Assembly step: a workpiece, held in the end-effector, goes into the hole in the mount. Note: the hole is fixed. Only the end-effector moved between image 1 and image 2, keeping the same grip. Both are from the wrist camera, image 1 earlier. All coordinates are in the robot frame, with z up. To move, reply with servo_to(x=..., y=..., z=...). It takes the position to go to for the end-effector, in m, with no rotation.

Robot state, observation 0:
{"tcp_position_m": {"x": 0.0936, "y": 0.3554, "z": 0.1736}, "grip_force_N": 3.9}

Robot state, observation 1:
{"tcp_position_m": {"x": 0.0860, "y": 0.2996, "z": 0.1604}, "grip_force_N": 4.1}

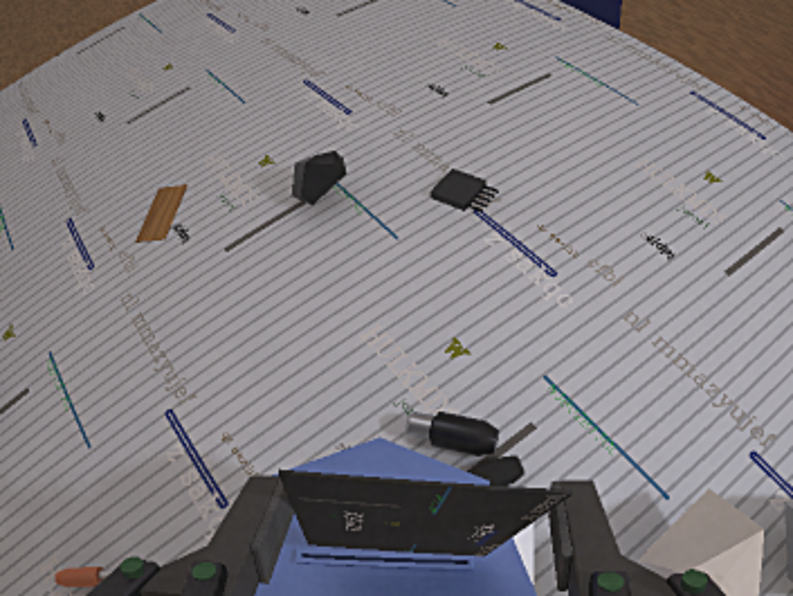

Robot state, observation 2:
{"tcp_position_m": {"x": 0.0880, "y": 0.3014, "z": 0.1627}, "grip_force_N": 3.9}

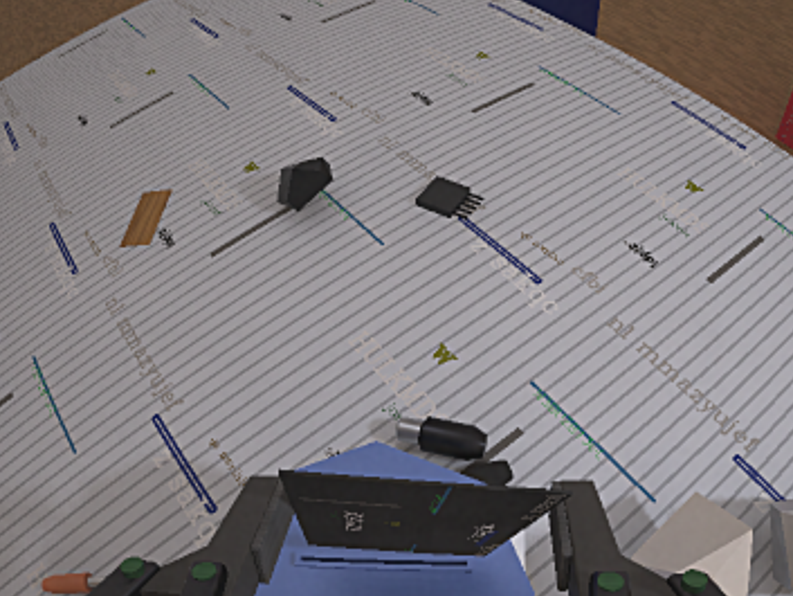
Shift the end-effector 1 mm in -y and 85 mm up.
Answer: servo_to(x=0.0880, y=0.3004, z=0.2477)
